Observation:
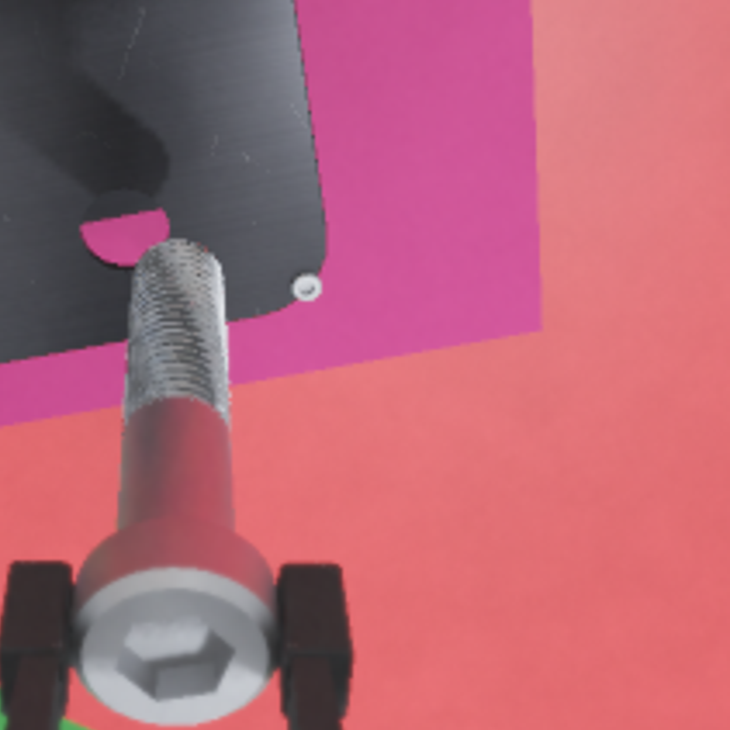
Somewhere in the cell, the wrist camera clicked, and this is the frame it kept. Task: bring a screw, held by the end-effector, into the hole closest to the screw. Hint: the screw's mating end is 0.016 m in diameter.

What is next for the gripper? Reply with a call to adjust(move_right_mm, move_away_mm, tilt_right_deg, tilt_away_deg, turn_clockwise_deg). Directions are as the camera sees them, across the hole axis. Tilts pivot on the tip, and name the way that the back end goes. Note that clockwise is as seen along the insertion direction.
adjust(-9.4, 4.9, 1, 1, 0)
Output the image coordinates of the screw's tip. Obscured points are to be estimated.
[177, 279]
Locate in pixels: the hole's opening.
[125, 230]
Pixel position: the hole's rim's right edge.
[169, 230]
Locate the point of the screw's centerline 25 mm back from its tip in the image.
[176, 353]
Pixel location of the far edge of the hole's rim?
[125, 270]
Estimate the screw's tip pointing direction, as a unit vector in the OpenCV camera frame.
[0.00, -0.61, 0.79]
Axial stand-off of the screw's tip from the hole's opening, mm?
29 mm
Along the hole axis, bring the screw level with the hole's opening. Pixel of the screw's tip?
[174, 206]
